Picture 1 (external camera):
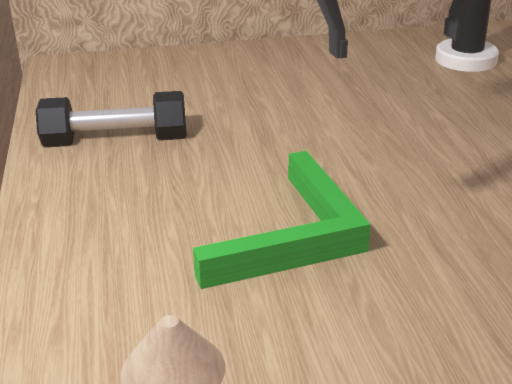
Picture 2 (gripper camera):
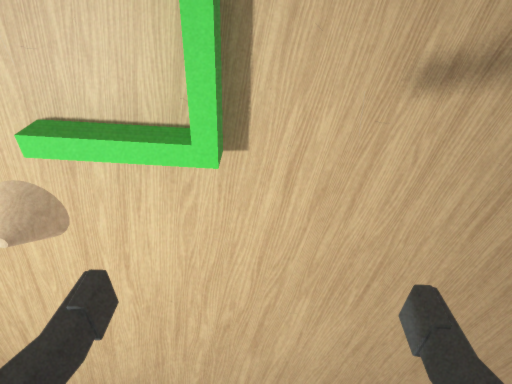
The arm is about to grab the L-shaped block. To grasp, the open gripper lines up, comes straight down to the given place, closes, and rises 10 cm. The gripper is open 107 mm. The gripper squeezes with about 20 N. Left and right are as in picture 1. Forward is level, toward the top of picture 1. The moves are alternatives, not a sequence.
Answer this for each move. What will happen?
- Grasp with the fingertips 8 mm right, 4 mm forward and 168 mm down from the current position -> A finger hits the L-shaped block on the way in.
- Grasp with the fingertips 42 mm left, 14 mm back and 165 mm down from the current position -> It's held firmly, and lifts cleanly.
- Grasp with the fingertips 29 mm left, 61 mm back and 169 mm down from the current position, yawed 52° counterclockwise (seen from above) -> A finger catches its edge, and pushes it aside.
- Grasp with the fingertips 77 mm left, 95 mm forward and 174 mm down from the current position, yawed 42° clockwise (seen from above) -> It slips out as the fingers close.
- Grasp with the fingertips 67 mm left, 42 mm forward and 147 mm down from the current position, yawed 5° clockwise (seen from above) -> The fingers miss it, and close on air.
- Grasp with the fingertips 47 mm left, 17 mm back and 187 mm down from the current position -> A finger hits the table on the way in.
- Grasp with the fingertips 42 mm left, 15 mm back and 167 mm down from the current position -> It's held firmly, and lifts cleanly.
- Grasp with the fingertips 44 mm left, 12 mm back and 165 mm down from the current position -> It's held firmly, and lifts cleanly.
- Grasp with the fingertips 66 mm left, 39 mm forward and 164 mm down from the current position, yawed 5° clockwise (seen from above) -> It's held firmly, and lifts cleanly.
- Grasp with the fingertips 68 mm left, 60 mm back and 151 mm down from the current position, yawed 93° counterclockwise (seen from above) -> The fingers miss it, and close on air.
